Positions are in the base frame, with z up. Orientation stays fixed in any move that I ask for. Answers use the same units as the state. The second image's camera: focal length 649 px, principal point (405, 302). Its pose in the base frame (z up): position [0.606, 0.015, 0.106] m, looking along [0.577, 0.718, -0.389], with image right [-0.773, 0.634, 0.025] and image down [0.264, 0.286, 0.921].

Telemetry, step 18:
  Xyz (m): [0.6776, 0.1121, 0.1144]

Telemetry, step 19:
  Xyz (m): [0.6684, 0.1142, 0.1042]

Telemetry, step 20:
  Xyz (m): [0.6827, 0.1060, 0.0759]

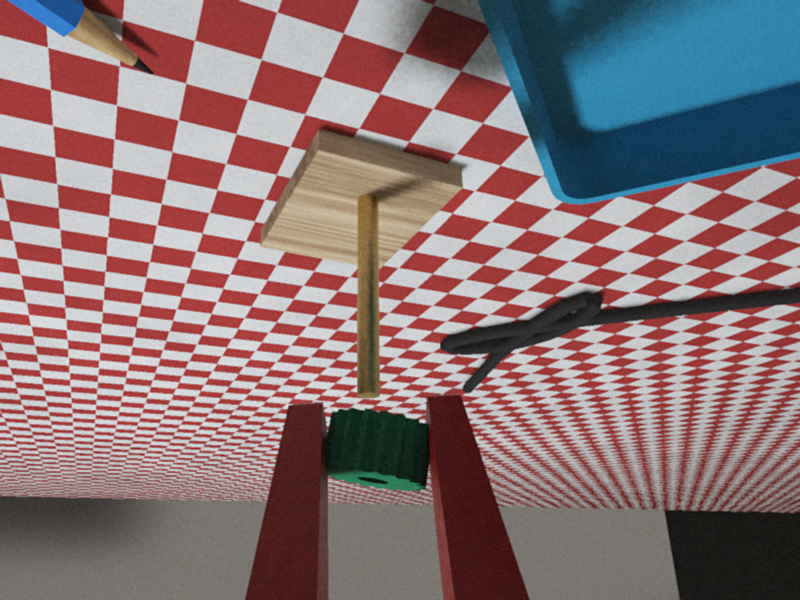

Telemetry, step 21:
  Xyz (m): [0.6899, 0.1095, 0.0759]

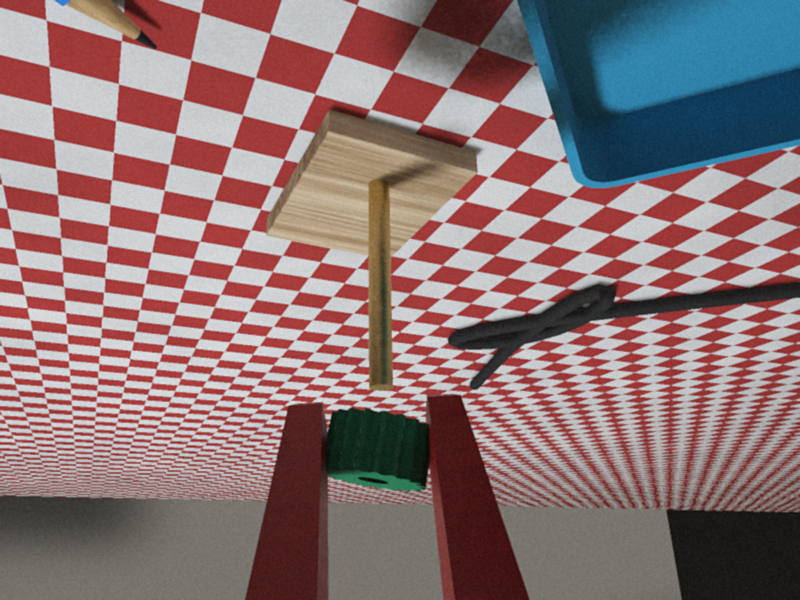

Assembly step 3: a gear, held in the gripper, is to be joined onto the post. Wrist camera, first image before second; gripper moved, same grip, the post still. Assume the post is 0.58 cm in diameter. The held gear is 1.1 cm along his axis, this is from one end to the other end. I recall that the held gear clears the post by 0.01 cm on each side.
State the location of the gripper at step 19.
[0.6684, 0.1142, 0.1042]
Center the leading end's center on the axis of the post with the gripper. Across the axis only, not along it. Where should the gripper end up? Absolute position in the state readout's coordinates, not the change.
[0.7059, 0.1275, 0.0759]
